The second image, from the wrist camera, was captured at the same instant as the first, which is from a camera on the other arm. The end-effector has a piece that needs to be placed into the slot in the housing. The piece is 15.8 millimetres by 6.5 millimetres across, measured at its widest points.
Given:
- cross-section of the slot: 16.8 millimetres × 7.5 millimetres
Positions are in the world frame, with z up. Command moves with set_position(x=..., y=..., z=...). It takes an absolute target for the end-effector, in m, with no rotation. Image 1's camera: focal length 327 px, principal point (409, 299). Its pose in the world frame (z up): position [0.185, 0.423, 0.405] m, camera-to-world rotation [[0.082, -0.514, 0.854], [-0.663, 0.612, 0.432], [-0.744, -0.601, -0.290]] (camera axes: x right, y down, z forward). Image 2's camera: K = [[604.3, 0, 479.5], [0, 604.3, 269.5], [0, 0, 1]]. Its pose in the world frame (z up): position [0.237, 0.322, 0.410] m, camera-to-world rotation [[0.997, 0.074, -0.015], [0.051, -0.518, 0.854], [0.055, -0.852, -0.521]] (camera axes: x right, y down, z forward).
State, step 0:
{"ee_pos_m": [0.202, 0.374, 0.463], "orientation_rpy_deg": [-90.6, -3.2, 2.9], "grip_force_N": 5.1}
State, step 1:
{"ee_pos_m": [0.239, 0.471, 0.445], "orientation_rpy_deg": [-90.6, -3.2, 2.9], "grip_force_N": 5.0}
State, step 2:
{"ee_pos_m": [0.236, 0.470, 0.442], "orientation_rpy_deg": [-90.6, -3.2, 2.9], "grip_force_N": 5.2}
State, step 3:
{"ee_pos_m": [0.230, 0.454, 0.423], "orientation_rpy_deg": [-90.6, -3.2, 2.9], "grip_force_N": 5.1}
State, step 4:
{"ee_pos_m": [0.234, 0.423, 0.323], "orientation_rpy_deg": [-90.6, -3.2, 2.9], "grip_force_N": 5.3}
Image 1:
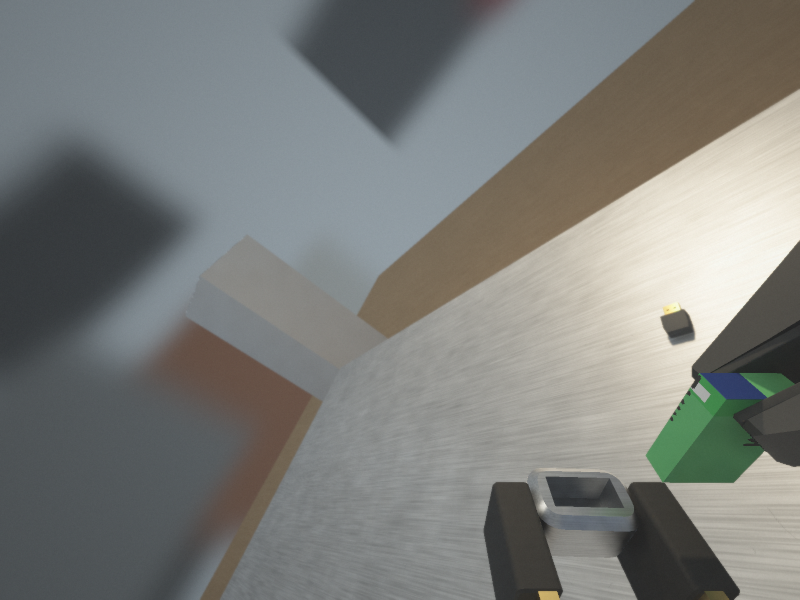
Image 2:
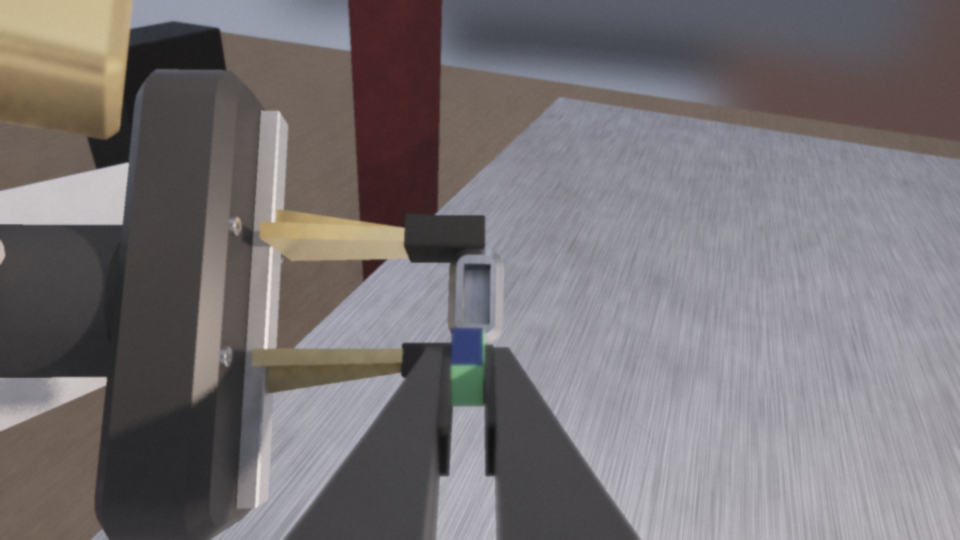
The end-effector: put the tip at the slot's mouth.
set_position(x=0.233, y=0.445, z=0.331)

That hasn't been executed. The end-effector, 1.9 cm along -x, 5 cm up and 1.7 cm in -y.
set_position(x=0.215, y=0.406, z=0.373)
